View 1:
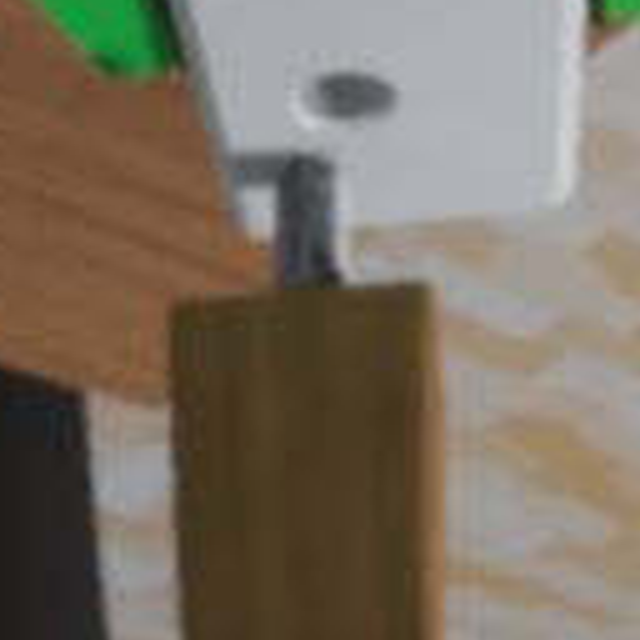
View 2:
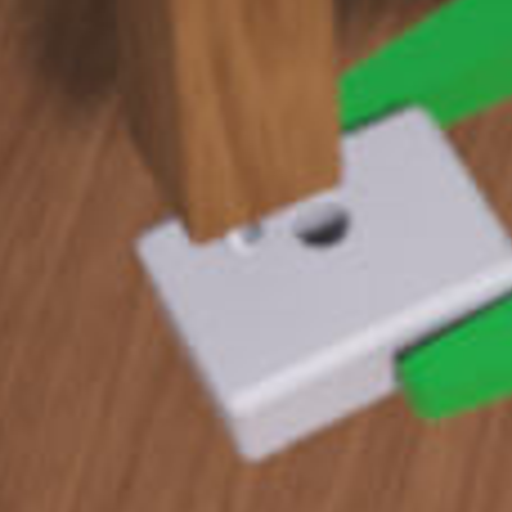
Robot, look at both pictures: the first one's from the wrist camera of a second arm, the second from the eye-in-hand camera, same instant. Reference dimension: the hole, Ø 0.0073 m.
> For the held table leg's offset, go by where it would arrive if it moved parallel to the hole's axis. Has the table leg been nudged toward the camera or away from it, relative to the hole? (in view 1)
Away from it
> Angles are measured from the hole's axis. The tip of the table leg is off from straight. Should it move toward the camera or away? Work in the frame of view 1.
toward
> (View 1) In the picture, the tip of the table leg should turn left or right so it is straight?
left
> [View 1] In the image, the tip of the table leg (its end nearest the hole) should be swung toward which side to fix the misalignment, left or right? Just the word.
left
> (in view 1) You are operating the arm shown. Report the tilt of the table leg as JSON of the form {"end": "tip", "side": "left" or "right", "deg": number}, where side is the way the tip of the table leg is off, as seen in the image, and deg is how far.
{"end": "tip", "side": "right", "deg": 2}
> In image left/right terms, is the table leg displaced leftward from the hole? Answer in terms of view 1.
Yes
